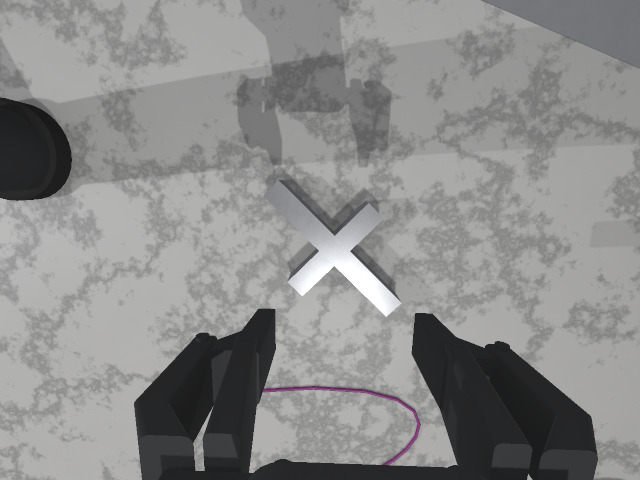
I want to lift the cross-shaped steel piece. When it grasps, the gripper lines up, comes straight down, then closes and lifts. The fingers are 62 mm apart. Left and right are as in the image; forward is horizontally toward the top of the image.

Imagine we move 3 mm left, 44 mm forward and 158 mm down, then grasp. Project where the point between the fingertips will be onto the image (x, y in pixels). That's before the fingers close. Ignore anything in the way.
(331, 206)

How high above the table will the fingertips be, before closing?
12 mm

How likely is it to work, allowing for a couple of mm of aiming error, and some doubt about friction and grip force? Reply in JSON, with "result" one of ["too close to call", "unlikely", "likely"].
{"result": "unlikely"}
